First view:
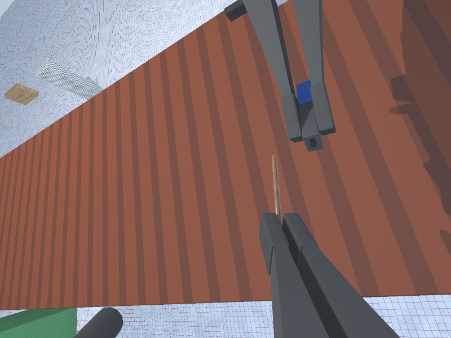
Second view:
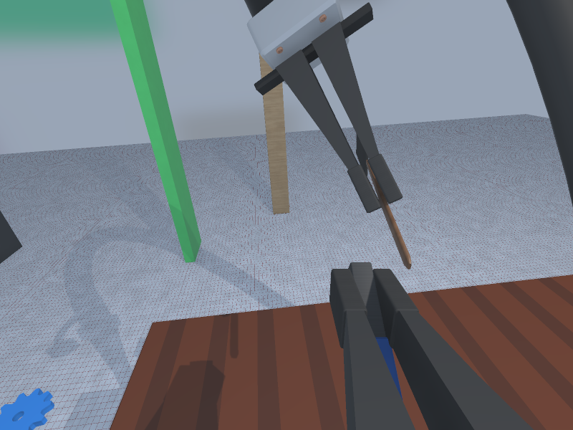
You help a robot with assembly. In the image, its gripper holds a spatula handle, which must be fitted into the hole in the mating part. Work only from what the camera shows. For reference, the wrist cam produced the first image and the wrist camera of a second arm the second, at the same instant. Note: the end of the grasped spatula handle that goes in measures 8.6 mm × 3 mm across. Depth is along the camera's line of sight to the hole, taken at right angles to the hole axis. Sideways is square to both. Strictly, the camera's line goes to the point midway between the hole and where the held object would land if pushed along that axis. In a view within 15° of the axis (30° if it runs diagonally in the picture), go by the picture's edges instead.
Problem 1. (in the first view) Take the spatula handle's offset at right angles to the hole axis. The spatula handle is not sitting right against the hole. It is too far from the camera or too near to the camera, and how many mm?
Too far from the camera, by 9 mm.
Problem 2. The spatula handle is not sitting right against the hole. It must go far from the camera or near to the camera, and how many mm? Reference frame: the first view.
Near to the camera, by 9 mm.
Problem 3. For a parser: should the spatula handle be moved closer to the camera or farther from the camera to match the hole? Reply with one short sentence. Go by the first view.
It should be moved closer to the camera.
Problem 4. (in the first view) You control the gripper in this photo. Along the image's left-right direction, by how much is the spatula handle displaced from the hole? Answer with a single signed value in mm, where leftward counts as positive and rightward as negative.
+28 mm
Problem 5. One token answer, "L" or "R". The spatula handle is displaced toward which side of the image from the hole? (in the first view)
L
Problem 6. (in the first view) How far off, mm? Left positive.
28 mm
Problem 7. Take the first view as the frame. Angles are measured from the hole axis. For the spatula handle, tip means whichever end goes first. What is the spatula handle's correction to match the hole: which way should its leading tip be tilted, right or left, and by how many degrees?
Right, 3 degrees
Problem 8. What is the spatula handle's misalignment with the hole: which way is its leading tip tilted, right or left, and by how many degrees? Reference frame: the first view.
Left, 3 degrees
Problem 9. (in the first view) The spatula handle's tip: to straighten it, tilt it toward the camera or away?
Away, by 11°.
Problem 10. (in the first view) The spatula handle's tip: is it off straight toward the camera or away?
Toward, by 11°.
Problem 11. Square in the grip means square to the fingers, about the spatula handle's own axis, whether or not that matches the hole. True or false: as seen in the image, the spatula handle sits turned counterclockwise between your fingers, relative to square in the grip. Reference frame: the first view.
True
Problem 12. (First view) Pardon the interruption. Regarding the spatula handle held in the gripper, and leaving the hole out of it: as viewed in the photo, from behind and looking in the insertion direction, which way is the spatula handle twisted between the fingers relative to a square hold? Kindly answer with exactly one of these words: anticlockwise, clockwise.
anticlockwise
